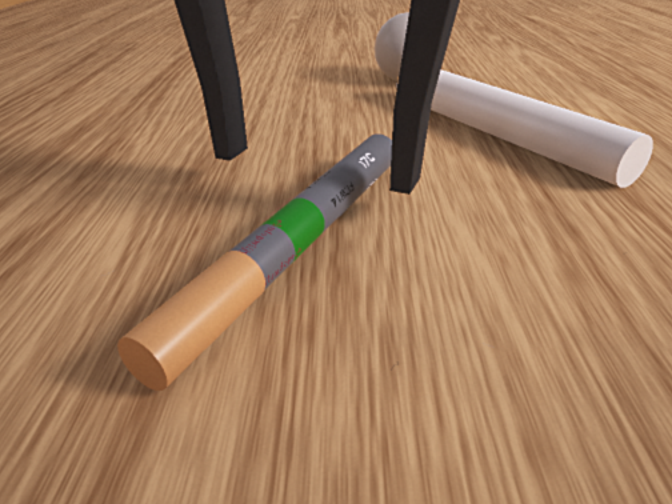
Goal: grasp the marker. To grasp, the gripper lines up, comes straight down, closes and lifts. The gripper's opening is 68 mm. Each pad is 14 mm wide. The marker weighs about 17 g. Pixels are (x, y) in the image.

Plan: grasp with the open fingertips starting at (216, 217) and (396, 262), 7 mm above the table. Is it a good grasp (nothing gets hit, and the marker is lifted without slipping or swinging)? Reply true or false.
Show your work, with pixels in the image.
Way in: clear.
The fingers overlap it by 10 mm from their tips.
Width at the pads: 16 mm
Once gripped, the pads press on it head-on.
Weight: about 17 g
Center of mass: (295, 226), 4 mm horizontally from the middle of where it's gripped
The pads can hold that.
Answer: true
